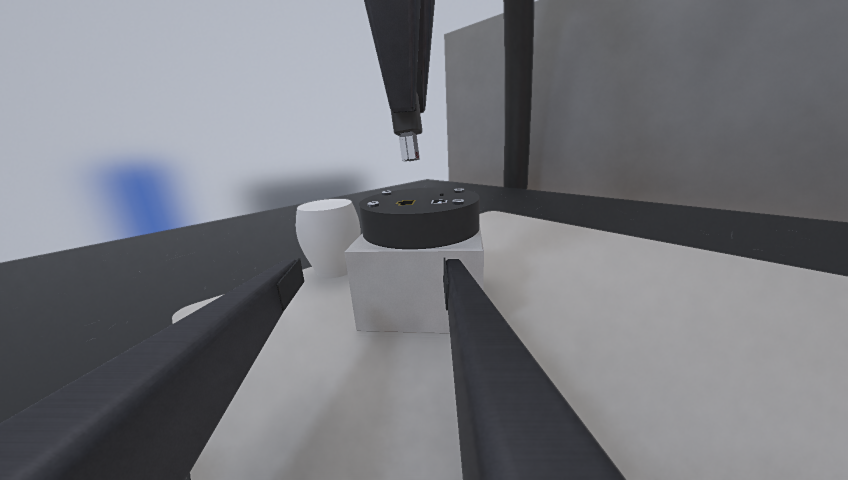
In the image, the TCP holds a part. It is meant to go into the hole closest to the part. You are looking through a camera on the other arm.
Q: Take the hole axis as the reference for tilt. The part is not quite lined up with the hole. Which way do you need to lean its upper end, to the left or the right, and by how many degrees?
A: To the right, 4°
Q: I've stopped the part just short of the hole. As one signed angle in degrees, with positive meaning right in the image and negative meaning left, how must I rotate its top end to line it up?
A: 4°
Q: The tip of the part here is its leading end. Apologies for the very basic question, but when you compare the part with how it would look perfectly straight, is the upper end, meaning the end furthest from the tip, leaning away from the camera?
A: Yes
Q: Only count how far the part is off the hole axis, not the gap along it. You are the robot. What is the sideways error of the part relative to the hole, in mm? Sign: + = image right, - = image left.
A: +4.9 mm
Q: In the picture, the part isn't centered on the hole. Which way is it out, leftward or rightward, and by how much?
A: Rightward, 4.9 mm
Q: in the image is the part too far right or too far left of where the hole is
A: too far right
